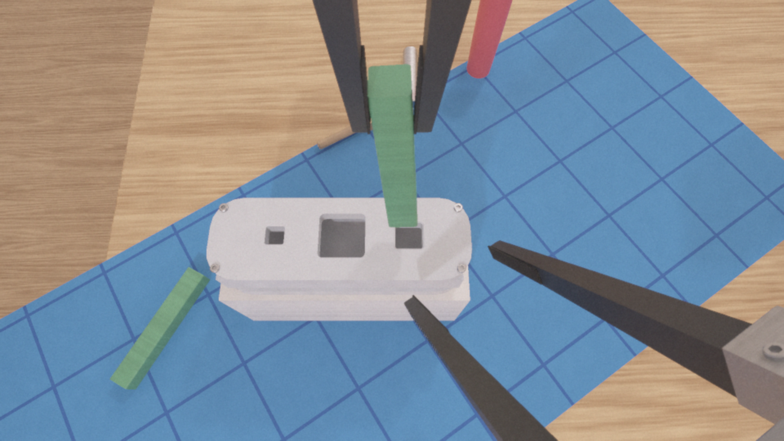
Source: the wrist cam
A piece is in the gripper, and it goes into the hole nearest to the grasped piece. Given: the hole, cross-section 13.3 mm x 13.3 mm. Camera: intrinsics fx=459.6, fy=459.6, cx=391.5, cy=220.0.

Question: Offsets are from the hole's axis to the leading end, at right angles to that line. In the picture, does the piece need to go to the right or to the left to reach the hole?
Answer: It needs to go to the right.
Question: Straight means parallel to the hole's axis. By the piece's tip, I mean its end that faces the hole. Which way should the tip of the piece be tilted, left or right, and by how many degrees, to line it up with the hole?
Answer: Left, 4.7 degrees
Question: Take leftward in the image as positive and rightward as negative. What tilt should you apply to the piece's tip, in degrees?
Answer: 4.7°
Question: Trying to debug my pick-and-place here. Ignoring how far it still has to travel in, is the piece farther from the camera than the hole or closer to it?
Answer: Farther
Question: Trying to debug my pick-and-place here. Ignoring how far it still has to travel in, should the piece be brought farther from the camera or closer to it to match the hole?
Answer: Closer
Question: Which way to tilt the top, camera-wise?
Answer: Toward the camera.
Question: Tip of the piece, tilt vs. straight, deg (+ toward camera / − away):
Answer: 7.3°
